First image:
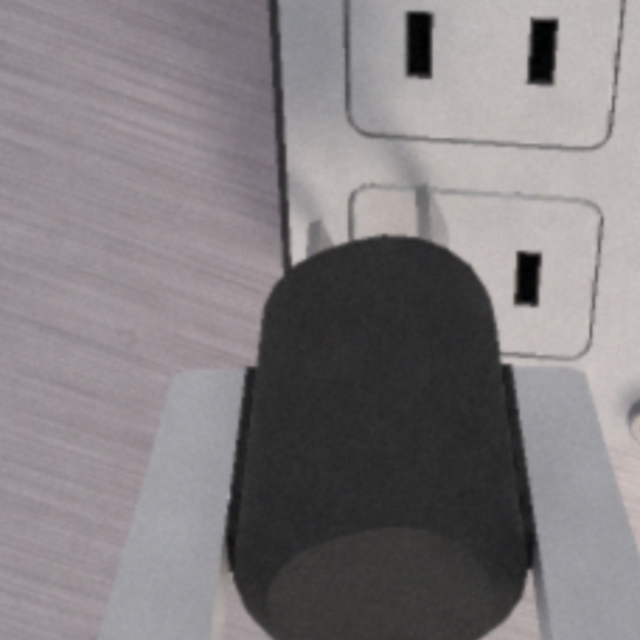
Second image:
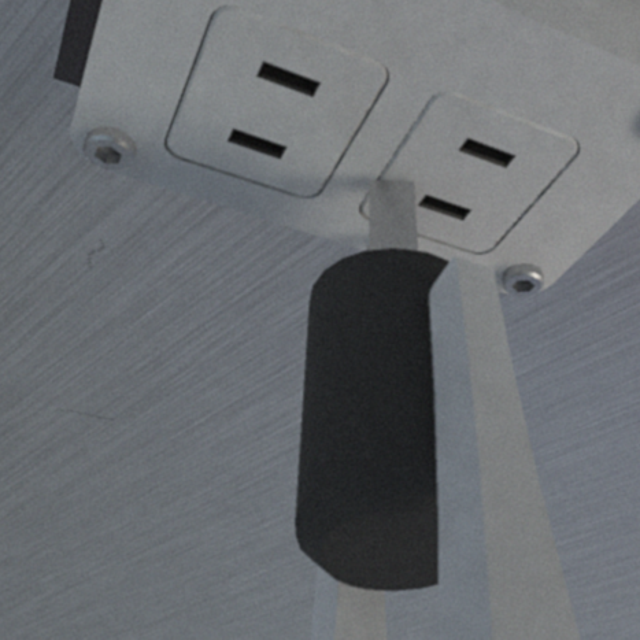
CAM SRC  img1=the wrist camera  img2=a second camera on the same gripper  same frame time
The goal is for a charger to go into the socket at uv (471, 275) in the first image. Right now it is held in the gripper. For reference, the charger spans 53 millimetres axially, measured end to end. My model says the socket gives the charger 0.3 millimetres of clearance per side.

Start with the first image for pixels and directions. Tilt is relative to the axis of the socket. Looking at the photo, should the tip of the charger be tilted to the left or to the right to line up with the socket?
To the right.
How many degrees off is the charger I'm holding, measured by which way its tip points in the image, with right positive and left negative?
-8°
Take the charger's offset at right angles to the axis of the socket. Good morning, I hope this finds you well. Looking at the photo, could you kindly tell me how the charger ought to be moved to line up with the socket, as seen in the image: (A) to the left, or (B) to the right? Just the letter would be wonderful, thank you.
B
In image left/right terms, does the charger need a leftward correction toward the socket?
No
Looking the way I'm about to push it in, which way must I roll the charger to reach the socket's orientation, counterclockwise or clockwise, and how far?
Clockwise, 22°.
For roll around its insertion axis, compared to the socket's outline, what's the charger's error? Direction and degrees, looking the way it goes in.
Counterclockwise 22°
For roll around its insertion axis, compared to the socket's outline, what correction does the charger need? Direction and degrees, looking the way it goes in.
Clockwise 22°
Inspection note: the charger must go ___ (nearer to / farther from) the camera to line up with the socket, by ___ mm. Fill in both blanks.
Farther from, 5.5 mm
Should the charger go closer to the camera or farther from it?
Farther
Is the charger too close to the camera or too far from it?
Too close
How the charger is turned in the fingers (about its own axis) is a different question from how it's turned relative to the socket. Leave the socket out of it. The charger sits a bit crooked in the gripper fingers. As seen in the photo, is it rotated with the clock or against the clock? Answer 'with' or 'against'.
against
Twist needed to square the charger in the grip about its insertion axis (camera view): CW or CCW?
CW
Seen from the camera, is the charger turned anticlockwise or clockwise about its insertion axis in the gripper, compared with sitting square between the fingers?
Anticlockwise
